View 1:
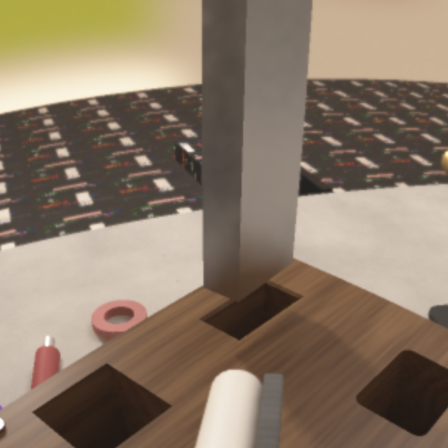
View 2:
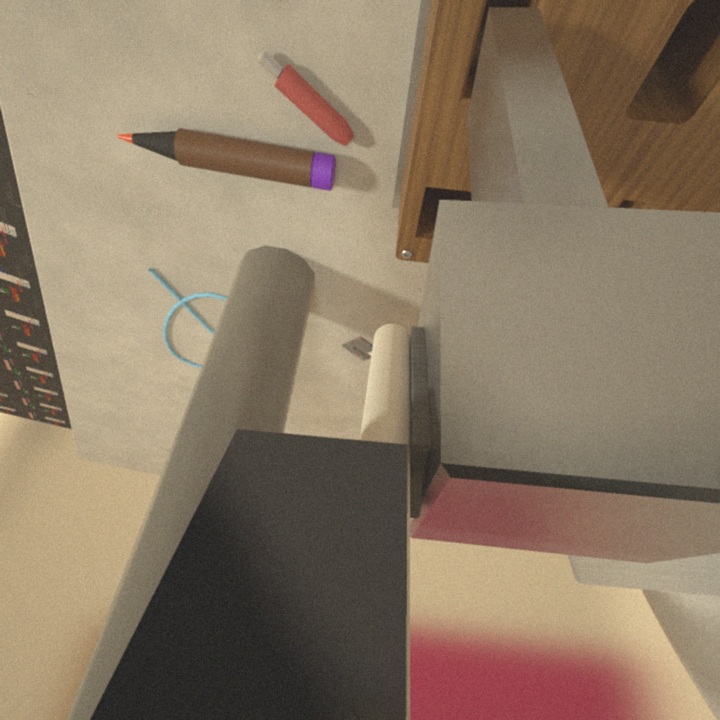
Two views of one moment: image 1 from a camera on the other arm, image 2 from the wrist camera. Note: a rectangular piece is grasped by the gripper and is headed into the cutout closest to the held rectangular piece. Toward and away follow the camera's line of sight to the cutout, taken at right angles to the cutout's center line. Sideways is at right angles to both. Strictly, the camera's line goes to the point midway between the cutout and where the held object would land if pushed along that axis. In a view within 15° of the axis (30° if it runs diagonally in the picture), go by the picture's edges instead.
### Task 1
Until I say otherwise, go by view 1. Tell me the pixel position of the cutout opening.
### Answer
[253, 307]
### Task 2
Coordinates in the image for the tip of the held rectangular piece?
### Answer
[249, 274]
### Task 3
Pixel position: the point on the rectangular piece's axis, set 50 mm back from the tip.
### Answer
[255, 124]
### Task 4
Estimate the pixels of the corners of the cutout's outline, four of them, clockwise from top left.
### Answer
[202, 318], [265, 280], [300, 296], [239, 338]
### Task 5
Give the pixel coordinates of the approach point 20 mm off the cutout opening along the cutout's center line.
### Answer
[255, 254]
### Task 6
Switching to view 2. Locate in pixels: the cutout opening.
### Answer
[500, 47]
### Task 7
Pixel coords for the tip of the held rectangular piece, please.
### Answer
[498, 71]
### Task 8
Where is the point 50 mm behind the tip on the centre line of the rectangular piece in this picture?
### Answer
[515, 168]
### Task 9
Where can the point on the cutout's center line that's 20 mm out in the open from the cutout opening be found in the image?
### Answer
[505, 77]
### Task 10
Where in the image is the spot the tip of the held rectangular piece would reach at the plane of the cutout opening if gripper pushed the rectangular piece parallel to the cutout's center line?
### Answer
[495, 52]
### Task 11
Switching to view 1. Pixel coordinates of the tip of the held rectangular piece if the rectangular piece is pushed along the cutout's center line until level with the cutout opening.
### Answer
[248, 307]
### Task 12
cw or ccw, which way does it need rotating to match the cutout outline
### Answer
cw
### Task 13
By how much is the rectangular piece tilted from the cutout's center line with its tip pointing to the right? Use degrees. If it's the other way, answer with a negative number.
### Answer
0
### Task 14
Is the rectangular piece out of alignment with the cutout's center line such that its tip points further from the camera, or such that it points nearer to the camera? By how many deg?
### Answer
0°
